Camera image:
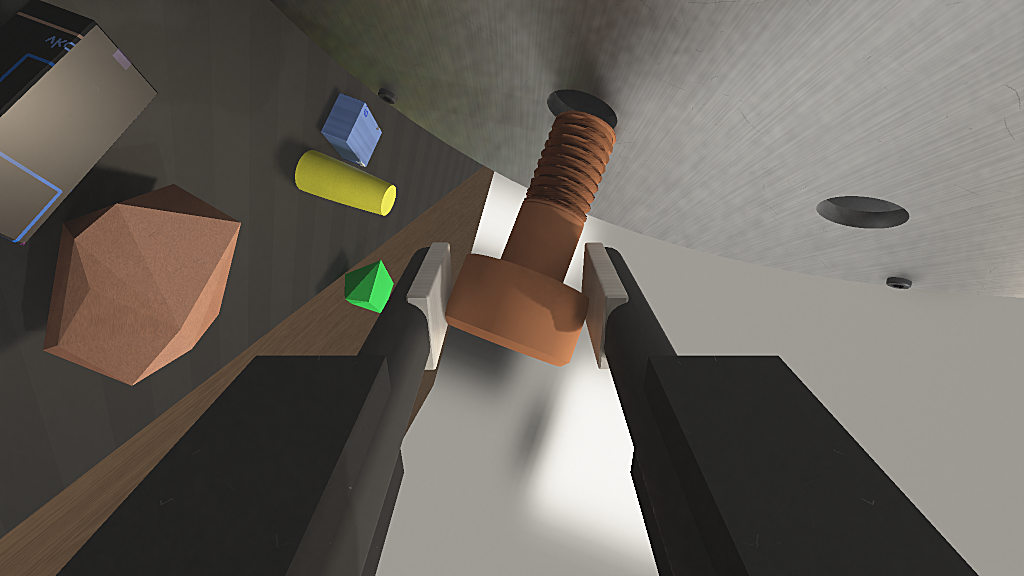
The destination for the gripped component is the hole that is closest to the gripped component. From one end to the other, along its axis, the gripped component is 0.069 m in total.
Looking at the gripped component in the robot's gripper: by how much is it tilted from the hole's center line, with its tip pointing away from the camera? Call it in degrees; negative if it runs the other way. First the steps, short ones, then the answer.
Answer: If it were straight, the gripped component would be seen about 64° from end-on
It's seen about 62° from end-on
Its tail end leans 64 - 62 = 2° toward the camera, so its tip points away from the camera
So: 2

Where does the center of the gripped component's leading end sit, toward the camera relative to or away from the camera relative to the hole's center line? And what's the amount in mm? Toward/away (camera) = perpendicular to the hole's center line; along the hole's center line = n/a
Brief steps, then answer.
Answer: Tip at (585, 128), hole at (581, 112)
Gap along the axis ≈ 0.4 mm
Pushed straight in, it lands at (586, 127)
Its miss has a component of 12.7 px away from the camera
Scale that way ≈ 1.68 px/mm
Offset = 12.7 / 1.68 = 7.6 mm
So: away, 7.6 mm

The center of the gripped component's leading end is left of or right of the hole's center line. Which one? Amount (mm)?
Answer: right, 2.8 mm
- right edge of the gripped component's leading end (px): (613, 139)
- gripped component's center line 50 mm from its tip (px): (527, 283)
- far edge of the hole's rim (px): (575, 128)
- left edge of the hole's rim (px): (547, 99)
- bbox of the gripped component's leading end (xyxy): [557, 110, 614, 145]
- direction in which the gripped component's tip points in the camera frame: [0.36, -0.93, 0.12]
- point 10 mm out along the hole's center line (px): (569, 144)
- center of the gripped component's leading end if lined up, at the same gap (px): (581, 113)
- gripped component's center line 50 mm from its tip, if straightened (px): (527, 283)
